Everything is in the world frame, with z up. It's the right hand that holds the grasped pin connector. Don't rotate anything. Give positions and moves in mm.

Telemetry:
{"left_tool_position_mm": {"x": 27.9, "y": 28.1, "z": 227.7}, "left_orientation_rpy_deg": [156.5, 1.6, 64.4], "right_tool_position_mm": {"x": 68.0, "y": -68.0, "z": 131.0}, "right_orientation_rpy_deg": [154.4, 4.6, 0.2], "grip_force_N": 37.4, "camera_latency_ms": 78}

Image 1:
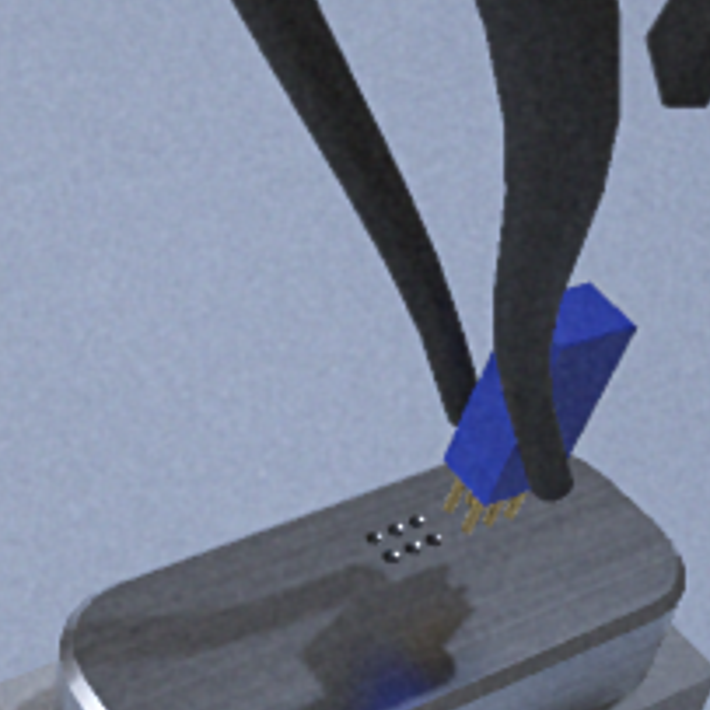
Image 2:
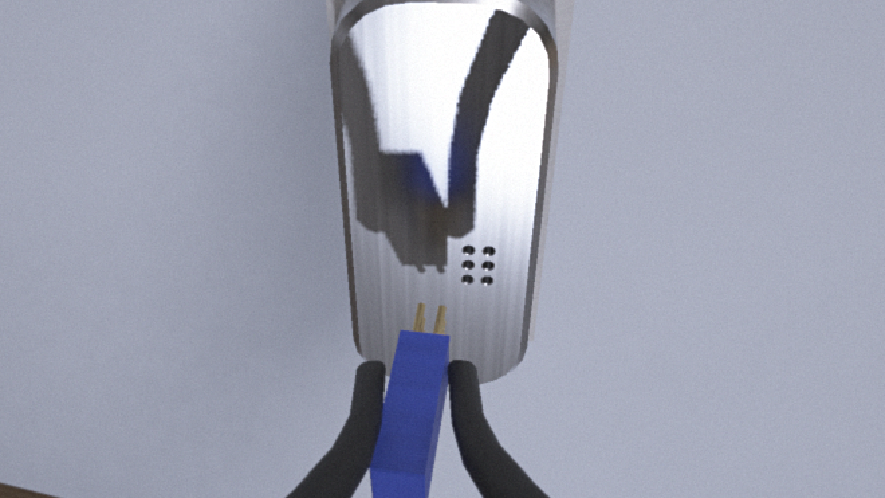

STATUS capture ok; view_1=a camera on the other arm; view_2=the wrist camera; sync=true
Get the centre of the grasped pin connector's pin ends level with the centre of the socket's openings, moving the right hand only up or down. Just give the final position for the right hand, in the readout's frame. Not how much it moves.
{"x": 68.0, "y": -68.0, "z": 120.5}
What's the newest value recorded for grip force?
37.4 N
